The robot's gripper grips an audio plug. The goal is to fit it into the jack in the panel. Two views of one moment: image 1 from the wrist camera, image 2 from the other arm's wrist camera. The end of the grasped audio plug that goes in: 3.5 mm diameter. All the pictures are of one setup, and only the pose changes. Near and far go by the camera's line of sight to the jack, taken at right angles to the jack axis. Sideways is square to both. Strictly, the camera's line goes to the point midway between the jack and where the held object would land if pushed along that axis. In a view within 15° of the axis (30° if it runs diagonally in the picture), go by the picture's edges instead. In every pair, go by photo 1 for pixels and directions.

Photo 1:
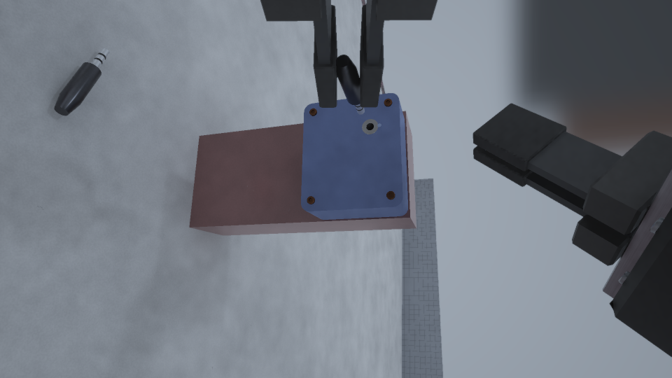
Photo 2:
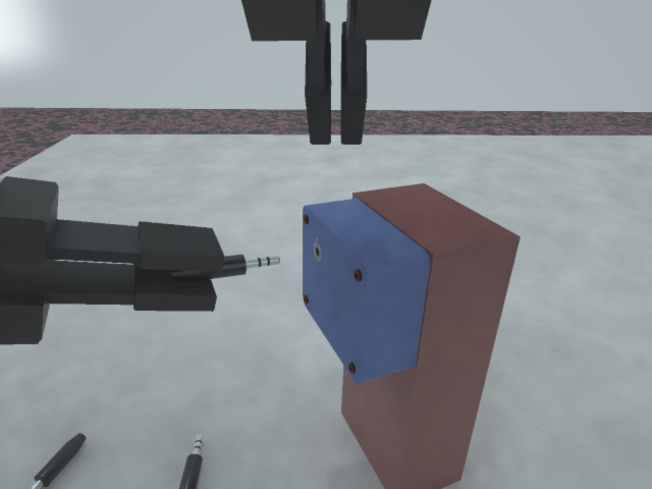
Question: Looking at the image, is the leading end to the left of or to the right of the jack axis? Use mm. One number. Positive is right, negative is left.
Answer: -0.6
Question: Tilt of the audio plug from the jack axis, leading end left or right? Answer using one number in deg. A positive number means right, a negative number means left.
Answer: -3

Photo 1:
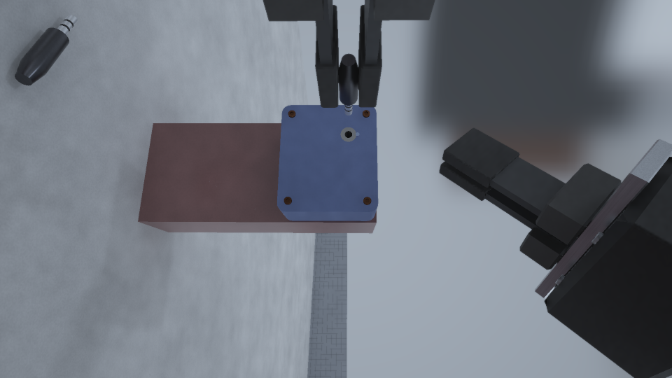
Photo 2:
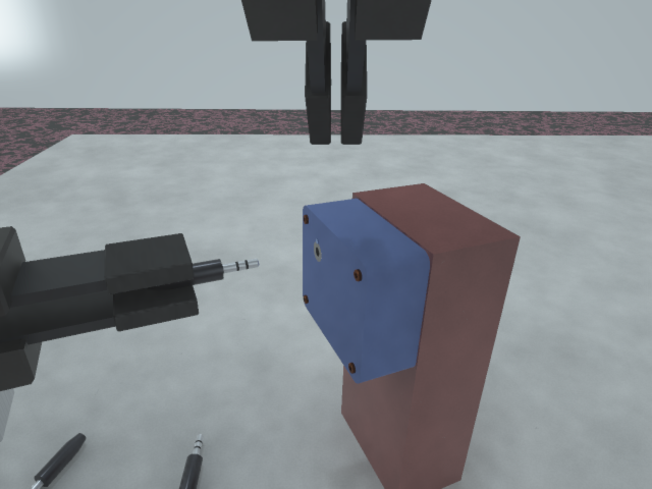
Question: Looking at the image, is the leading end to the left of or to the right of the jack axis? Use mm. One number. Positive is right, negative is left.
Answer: 0.0
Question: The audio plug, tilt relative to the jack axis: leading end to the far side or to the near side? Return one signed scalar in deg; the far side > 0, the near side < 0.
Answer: 0
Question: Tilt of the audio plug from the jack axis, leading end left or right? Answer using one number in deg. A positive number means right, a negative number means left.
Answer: 0

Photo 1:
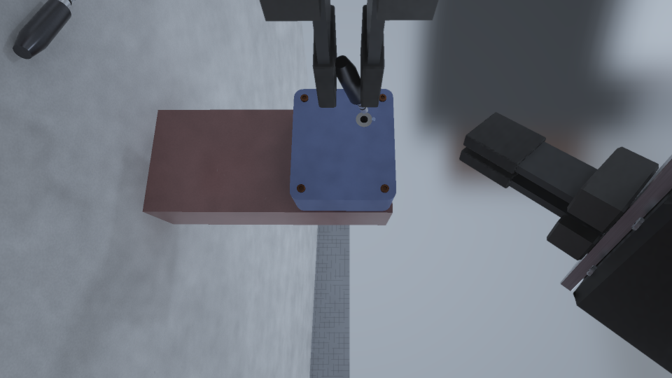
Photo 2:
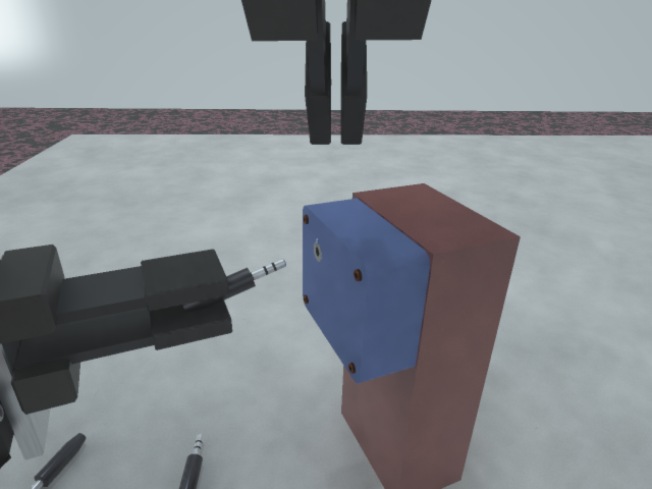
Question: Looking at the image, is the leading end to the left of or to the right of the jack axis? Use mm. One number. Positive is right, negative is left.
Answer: -0.1
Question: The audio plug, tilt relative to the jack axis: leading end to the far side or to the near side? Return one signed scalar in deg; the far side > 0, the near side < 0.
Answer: 3
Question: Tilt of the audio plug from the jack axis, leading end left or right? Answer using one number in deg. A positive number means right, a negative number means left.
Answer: 14

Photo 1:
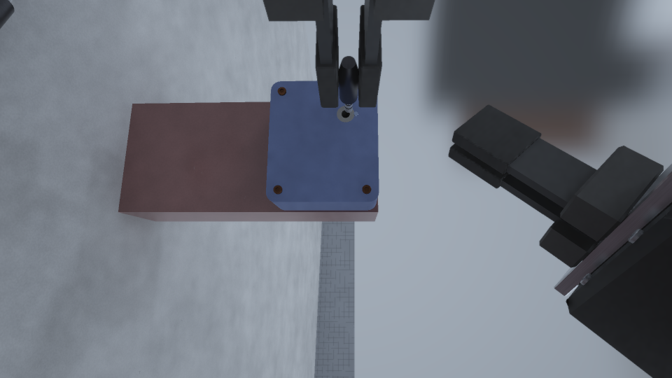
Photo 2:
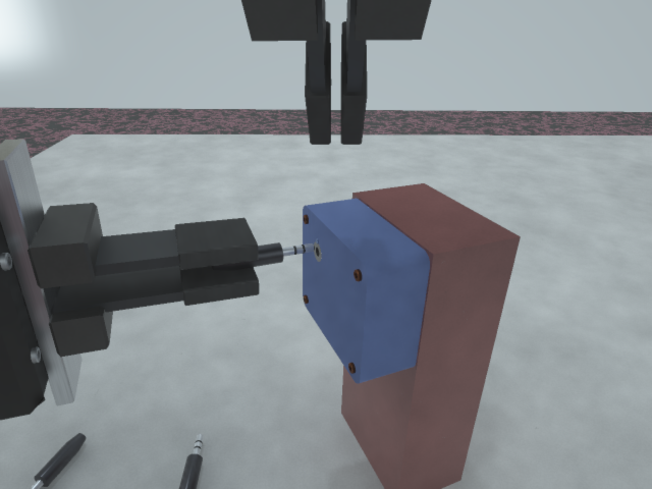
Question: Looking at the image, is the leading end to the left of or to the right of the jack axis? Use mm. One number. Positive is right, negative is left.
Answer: 1.5
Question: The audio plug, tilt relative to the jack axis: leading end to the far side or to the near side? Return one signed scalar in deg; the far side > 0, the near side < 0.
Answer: 0
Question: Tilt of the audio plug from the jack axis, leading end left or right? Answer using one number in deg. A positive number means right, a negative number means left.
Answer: -1
